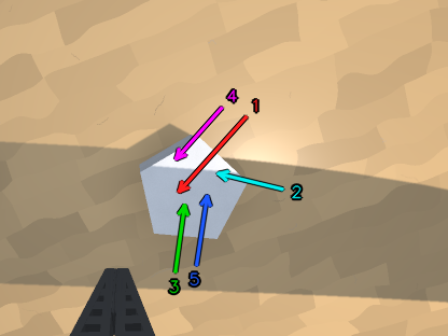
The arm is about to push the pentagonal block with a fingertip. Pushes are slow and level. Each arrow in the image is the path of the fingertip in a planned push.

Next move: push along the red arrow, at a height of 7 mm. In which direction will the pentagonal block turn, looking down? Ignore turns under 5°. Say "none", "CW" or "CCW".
none
